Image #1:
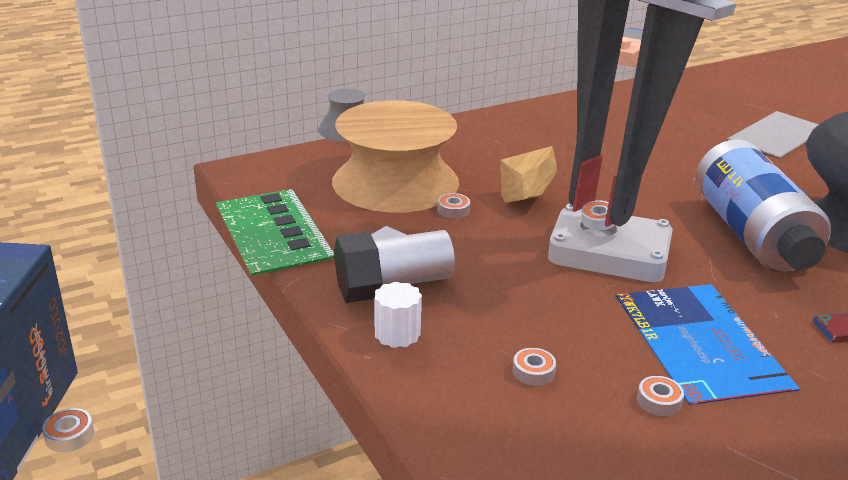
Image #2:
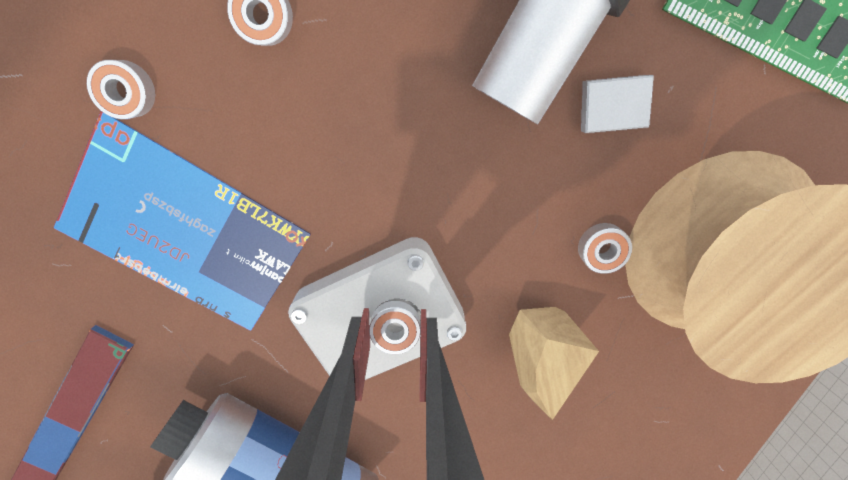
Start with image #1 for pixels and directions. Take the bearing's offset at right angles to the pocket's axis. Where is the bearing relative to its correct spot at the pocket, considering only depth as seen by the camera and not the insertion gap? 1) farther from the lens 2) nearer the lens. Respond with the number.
2
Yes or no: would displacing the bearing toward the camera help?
No
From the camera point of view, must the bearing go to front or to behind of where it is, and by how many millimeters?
To behind, 2 mm
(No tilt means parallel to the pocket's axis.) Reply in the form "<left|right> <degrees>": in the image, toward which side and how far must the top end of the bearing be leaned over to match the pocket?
right 4
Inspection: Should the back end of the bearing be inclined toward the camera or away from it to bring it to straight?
The back end should be inclined 5° away from the camera.
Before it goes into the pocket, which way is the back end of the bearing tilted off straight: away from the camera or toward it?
The back end is tilted 5° toward the camera.
